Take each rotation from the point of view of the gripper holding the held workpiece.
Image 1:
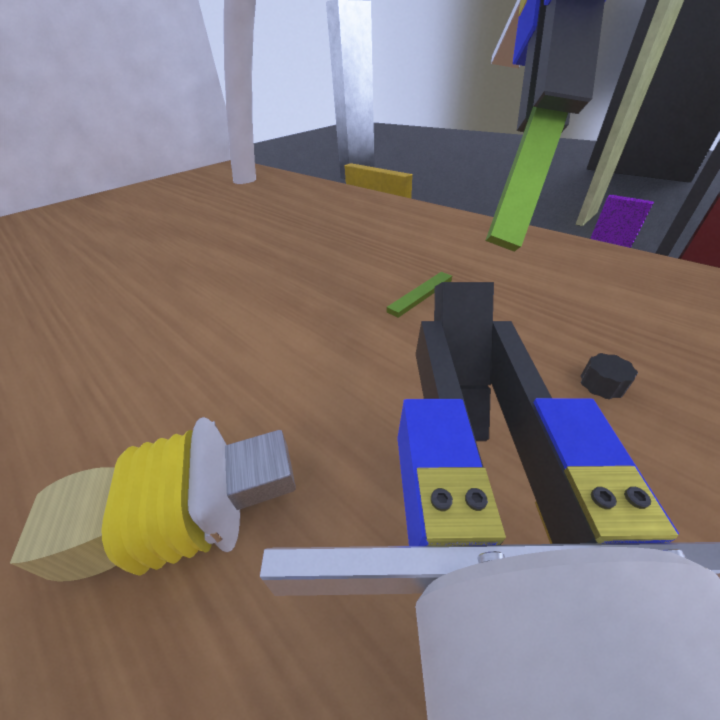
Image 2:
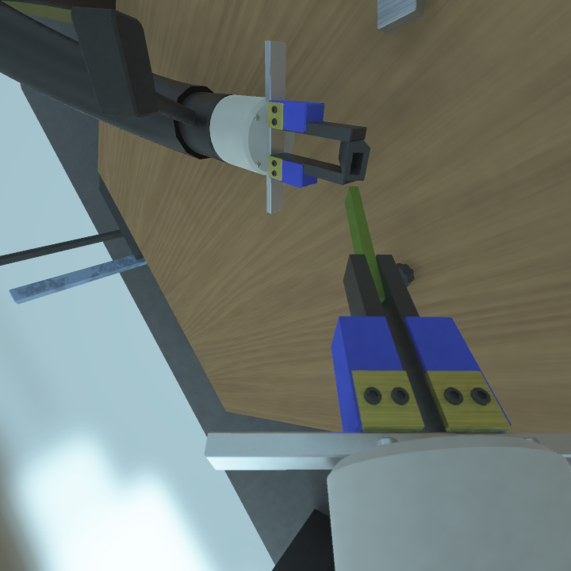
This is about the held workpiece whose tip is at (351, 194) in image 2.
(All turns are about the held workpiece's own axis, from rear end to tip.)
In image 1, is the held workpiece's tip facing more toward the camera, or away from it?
Toward
